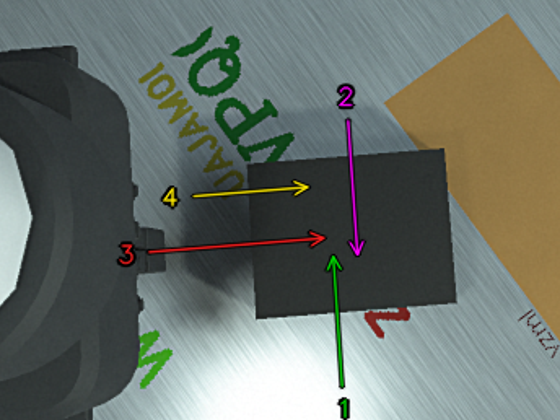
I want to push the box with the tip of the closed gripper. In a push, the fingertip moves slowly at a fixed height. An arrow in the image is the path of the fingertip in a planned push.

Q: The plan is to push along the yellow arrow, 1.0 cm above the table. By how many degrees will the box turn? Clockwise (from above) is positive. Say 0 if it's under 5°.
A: 13
